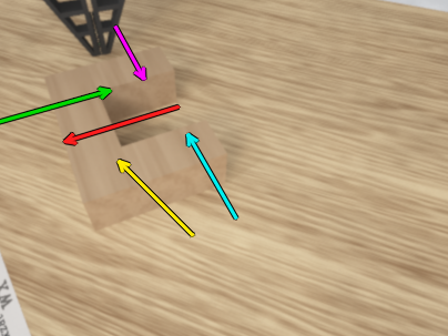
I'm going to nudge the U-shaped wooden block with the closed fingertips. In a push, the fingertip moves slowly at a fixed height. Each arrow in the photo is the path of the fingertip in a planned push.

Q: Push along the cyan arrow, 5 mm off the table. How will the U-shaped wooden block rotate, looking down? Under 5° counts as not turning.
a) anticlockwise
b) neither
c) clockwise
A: a
